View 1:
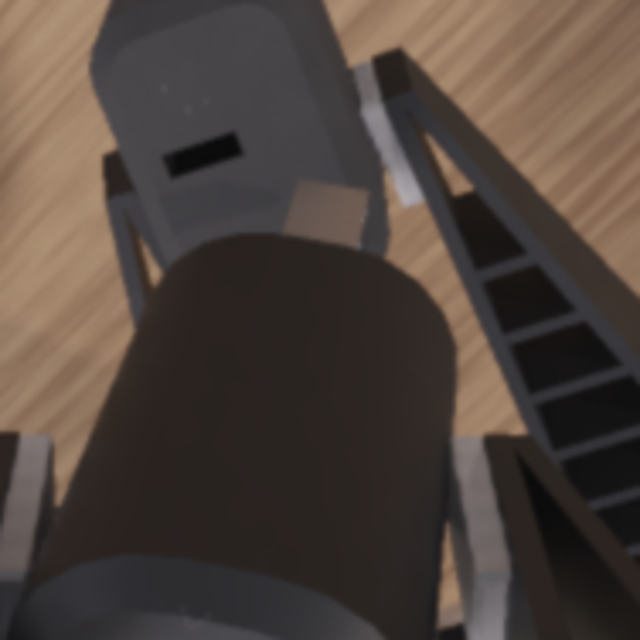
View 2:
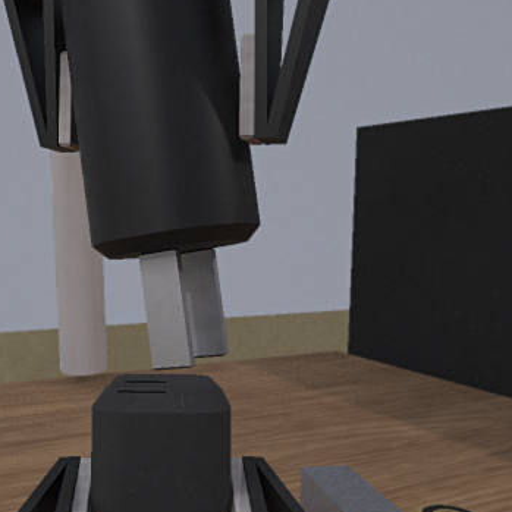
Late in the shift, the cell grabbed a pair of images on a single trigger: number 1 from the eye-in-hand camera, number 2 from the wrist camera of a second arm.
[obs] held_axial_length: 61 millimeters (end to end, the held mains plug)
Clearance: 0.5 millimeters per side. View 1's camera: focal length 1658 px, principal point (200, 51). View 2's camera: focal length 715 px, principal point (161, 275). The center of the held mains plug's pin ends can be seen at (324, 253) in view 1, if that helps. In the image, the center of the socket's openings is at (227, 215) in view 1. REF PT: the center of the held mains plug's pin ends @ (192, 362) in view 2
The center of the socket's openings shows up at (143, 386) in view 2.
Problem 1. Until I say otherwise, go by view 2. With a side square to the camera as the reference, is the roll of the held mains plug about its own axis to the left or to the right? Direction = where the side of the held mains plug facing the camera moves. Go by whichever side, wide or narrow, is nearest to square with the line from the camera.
left
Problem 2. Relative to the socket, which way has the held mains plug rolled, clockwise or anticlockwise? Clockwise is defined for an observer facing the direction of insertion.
clockwise
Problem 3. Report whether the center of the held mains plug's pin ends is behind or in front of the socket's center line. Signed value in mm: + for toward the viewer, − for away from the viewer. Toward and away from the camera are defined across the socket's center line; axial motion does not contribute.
4.8
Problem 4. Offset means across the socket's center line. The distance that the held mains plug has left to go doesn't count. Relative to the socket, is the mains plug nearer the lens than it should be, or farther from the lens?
Nearer
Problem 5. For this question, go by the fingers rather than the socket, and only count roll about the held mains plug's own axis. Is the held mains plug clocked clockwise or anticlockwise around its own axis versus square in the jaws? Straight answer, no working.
clockwise
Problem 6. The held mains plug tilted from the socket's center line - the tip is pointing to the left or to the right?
right
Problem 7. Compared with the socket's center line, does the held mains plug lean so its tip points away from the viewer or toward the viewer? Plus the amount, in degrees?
0 degrees
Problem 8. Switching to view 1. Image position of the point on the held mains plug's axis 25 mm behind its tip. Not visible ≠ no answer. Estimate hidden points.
(286, 408)
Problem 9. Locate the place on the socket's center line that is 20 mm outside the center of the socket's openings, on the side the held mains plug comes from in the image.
(216, 316)
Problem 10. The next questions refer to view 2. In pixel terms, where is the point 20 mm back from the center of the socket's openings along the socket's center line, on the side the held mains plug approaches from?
(144, 263)
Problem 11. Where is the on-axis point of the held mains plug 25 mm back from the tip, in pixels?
(172, 204)
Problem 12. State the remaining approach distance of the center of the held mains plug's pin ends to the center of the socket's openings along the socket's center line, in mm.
4.4 mm
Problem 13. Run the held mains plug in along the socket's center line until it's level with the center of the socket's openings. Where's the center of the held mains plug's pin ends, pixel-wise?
(192, 390)
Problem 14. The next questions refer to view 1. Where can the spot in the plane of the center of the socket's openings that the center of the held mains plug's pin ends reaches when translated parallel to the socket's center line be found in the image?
(323, 232)
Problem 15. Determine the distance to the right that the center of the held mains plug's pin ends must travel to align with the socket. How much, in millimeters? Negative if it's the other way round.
-9.1
